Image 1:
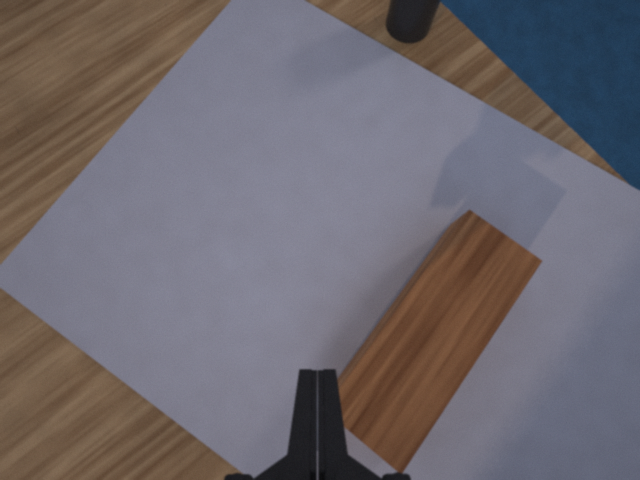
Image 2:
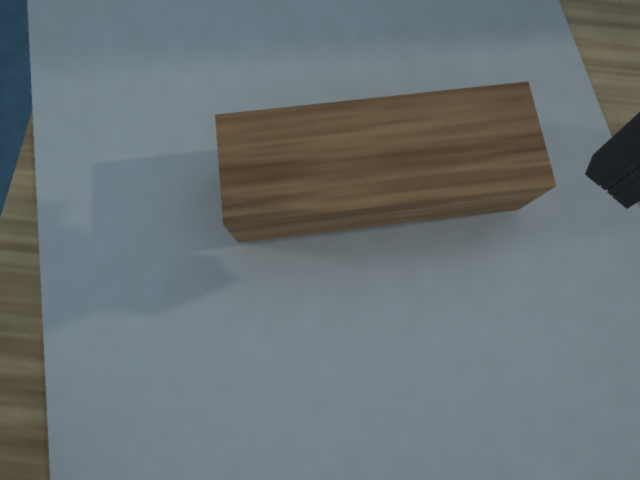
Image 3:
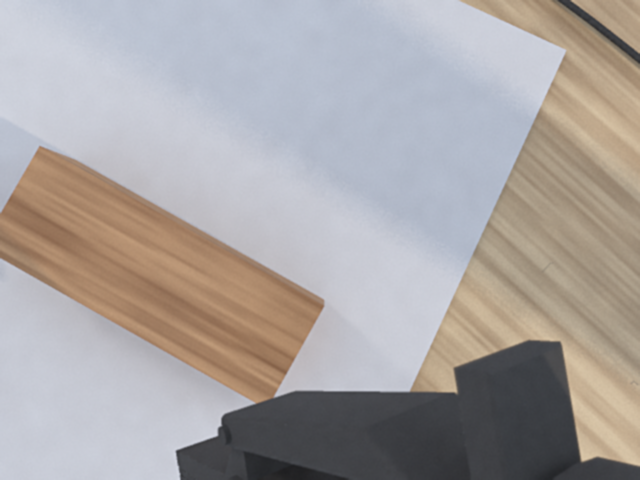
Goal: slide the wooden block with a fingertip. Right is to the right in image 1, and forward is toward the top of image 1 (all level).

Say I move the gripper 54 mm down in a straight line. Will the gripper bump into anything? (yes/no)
yes
